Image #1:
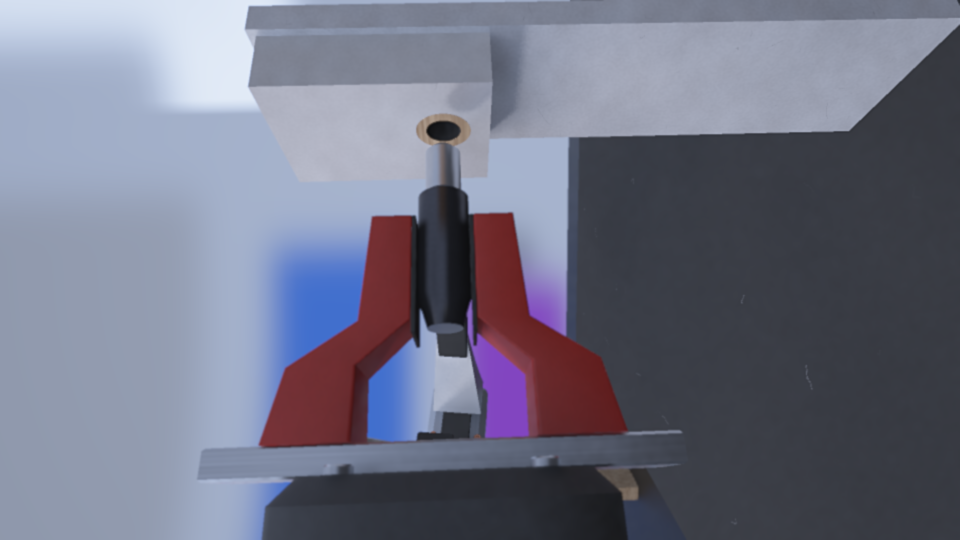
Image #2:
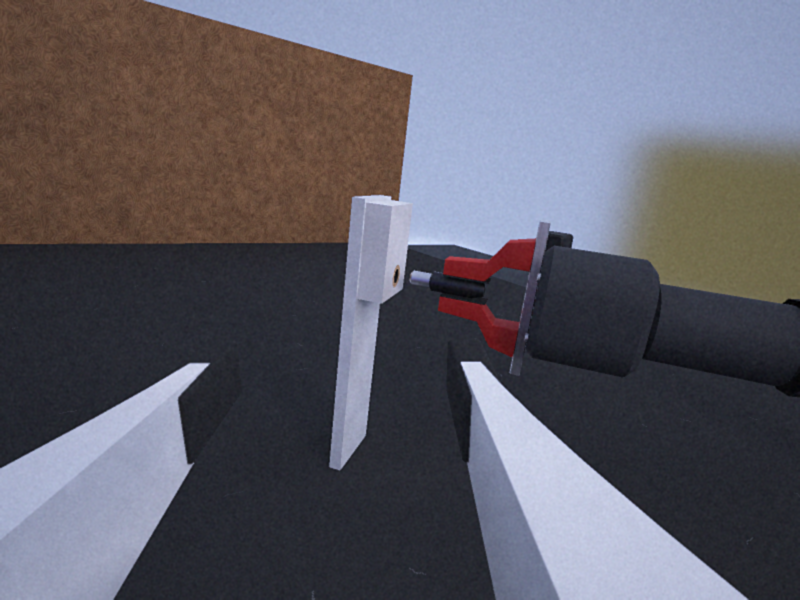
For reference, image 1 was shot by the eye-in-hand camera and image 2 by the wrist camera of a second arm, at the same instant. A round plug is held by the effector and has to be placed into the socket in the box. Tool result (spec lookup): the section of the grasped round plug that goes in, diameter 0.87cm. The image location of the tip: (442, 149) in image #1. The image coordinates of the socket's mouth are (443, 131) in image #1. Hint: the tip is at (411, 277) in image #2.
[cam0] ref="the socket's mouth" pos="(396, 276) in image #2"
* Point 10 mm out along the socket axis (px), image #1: (443, 163)
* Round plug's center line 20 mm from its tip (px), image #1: (443, 221)
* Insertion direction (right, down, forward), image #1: [-0.04, -0.92, 0.39]
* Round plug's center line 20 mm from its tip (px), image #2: (442, 282)
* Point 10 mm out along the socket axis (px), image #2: (411, 278)
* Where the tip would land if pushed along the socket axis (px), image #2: (398, 274)
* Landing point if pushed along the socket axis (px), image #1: (442, 121)
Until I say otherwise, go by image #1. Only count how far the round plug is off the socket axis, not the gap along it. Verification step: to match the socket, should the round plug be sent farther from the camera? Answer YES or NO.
YES
